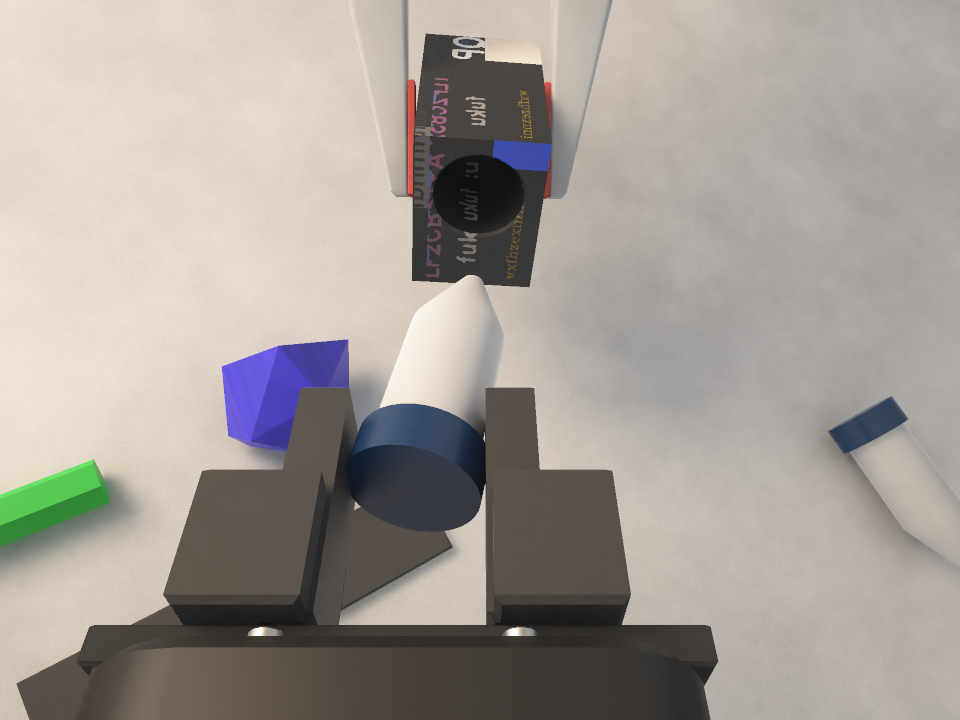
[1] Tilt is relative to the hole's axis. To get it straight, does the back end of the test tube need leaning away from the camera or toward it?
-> Away from the camera
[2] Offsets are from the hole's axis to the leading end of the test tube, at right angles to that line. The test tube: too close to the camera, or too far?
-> Too far
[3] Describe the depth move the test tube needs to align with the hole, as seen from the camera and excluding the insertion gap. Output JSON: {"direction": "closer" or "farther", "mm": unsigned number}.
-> {"direction": "closer", "mm": 9.2}
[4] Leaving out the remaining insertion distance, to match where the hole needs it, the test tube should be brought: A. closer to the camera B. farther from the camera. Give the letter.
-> A
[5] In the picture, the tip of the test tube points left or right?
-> right
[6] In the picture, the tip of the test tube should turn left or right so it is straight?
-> left
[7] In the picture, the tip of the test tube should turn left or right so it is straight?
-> left
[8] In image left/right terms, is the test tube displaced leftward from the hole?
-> Yes
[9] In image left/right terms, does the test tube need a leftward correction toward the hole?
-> No
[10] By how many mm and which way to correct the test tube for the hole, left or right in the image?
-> 1.3 mm right
